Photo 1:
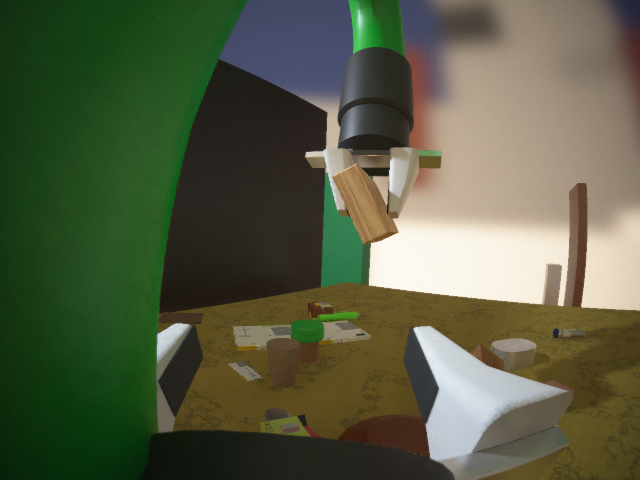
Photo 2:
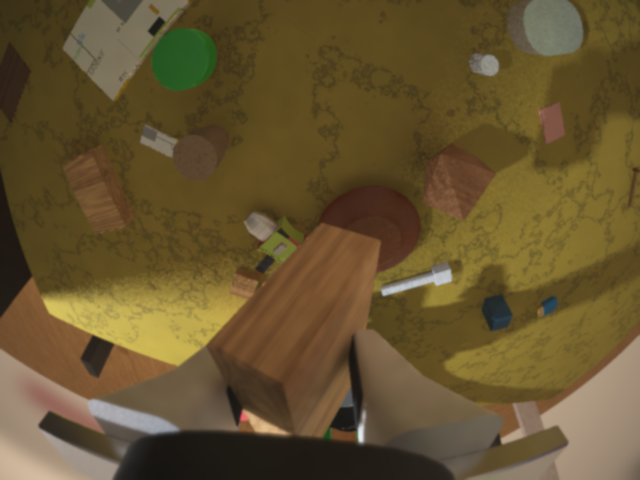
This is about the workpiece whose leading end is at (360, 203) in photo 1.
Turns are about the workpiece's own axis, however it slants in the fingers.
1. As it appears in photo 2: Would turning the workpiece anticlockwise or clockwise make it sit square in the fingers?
Anticlockwise
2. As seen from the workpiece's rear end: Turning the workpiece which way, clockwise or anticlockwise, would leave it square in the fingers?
Anticlockwise
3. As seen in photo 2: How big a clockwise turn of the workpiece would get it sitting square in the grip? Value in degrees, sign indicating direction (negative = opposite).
-28
